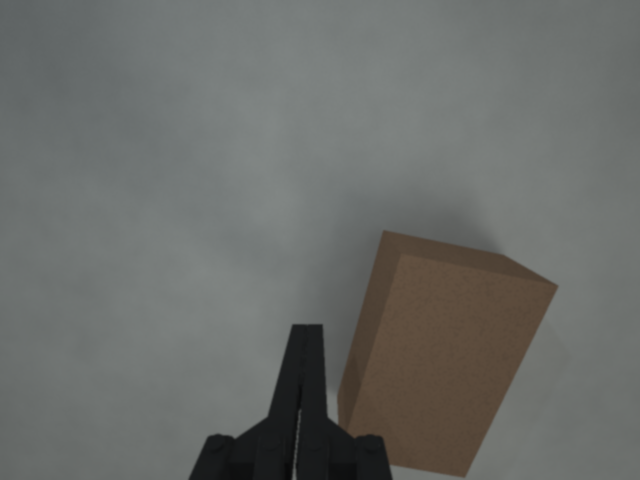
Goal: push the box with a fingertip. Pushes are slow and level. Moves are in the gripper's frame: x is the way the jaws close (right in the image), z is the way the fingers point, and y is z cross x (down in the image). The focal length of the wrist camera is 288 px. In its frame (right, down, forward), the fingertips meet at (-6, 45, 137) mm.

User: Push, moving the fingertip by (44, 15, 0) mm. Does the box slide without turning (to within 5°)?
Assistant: Yes.

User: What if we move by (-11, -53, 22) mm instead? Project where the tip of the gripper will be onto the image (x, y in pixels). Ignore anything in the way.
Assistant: (284, 215)

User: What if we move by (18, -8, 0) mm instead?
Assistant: (346, 319)

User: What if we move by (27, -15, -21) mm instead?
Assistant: (373, 333)

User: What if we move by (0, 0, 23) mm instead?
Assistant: (309, 309)

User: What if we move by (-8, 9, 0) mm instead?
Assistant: (292, 350)

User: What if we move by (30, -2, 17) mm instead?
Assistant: (366, 311)

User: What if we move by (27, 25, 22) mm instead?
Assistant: (358, 348)

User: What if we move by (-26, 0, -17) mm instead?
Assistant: (243, 358)
